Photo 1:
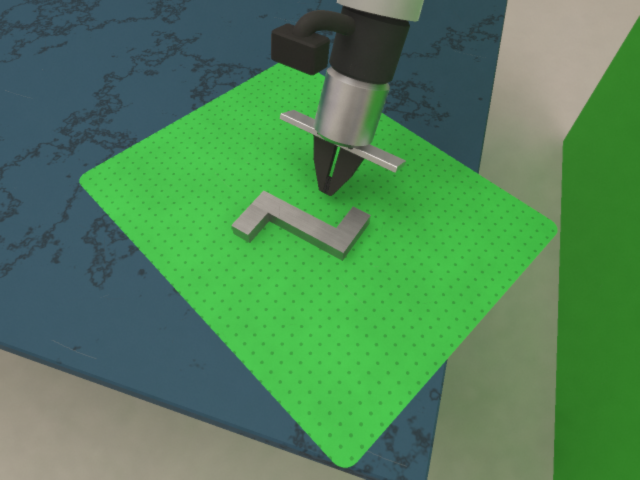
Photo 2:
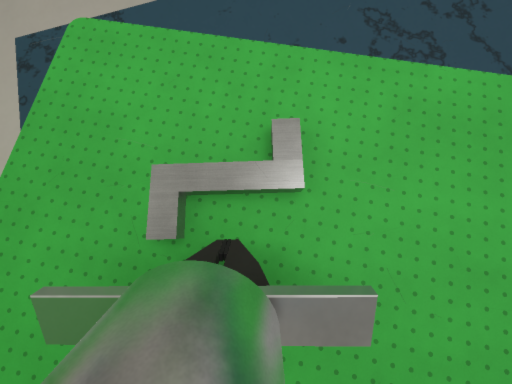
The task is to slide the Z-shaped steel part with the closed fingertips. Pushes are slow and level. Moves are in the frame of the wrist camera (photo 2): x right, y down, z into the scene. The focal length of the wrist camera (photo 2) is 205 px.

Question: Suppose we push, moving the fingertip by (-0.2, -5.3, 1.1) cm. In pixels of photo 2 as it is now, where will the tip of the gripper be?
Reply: (226, 166)

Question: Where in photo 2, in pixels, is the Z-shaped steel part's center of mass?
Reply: (228, 178)

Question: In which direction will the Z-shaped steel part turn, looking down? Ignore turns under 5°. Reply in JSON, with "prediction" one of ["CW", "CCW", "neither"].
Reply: {"prediction": "neither"}
